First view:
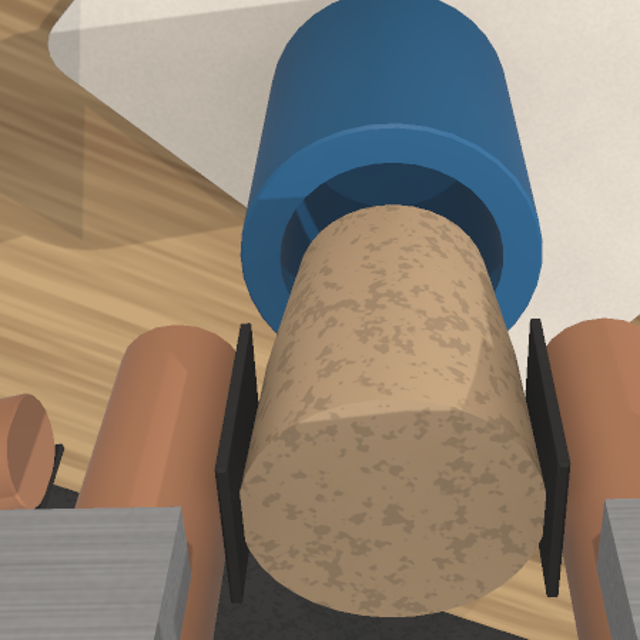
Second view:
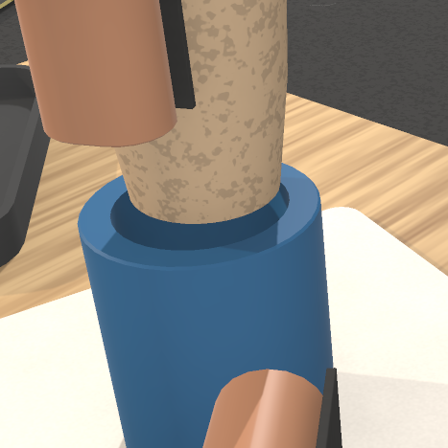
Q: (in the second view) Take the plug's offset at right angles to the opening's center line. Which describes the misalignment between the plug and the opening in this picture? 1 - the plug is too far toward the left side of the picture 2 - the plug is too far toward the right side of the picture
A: 2
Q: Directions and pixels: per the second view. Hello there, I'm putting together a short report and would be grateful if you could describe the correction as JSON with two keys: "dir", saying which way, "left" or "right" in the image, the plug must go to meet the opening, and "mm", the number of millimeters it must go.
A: {"dir": "left", "mm": 1.1}
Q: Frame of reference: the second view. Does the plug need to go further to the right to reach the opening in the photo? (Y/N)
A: N
